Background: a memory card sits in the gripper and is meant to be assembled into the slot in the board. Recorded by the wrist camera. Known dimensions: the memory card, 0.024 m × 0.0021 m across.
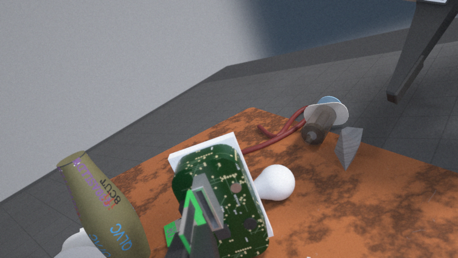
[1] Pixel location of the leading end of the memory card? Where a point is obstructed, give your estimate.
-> (198, 208)
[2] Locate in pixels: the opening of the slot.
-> (207, 210)
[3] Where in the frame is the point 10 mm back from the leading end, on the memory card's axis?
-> (197, 221)
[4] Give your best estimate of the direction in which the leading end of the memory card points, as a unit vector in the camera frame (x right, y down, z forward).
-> [-0.01, -0.39, 0.92]
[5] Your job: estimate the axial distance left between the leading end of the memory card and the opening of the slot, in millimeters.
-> 3
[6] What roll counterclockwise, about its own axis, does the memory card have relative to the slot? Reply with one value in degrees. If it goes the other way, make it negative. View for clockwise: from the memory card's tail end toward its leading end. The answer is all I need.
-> 0
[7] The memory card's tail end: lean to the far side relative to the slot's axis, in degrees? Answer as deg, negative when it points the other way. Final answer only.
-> 0
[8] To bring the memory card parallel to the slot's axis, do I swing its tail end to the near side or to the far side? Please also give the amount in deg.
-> 0°
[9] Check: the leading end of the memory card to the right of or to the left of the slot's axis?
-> Left
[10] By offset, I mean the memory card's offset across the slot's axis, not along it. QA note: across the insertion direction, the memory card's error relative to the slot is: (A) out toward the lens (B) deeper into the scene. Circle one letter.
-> A
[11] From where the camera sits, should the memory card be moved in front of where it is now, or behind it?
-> behind
